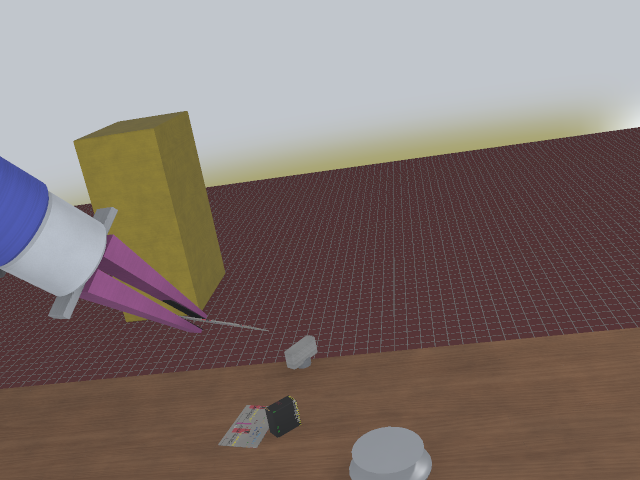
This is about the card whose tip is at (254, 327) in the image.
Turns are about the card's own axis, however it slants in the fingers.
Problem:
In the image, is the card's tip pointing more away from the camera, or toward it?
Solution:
Toward

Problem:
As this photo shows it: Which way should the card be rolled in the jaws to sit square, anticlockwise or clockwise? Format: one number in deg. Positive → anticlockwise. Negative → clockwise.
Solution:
-15
